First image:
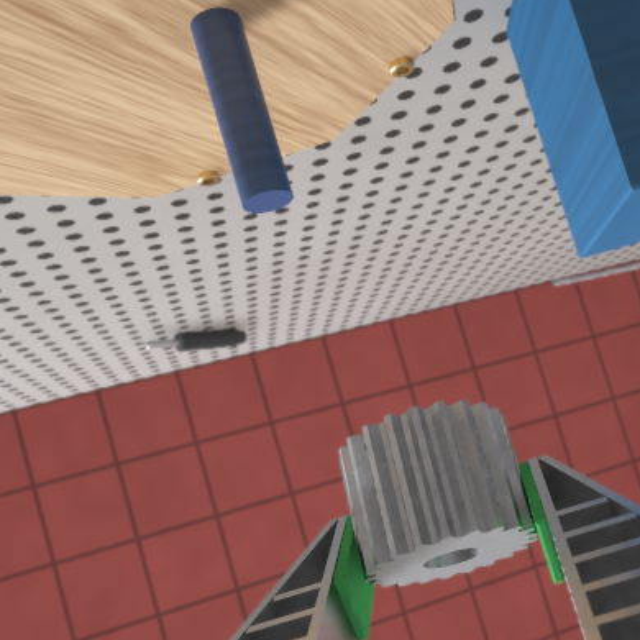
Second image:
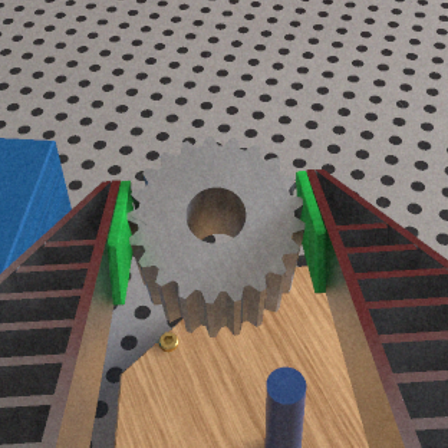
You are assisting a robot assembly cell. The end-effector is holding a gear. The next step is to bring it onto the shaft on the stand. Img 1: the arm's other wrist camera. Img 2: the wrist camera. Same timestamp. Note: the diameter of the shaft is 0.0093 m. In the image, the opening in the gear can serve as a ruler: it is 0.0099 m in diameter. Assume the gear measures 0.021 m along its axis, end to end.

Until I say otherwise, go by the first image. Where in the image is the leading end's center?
[422, 439]
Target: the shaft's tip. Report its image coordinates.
[268, 202]
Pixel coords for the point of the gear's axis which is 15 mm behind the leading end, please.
[443, 521]
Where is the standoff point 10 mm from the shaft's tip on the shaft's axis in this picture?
[283, 254]
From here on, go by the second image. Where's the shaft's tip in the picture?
[286, 385]
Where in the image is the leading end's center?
[218, 258]
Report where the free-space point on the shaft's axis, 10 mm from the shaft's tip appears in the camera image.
[287, 362]
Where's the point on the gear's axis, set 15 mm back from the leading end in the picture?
[216, 229]
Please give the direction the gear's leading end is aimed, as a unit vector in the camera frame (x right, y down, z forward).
[0.01, 0.51, 0.86]
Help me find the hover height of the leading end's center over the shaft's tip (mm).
49
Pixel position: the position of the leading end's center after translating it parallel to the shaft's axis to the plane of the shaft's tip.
[225, 389]
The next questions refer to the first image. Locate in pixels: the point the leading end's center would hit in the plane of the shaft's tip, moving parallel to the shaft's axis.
[342, 176]
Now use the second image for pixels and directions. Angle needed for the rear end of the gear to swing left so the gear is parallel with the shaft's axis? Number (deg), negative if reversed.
1
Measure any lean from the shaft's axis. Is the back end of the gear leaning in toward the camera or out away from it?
toward
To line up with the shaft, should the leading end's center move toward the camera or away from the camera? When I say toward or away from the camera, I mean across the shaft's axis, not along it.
Away
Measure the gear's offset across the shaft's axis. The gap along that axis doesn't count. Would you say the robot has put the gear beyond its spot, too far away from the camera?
No
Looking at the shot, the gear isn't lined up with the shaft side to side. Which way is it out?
Left
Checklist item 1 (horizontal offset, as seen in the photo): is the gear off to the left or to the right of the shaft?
Left
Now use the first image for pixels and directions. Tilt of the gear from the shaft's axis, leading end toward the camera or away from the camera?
Away
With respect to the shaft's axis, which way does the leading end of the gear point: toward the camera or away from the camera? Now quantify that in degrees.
18 degrees away
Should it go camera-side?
No.
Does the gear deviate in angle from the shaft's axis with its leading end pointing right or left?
Right
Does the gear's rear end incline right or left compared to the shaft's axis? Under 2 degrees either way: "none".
Left
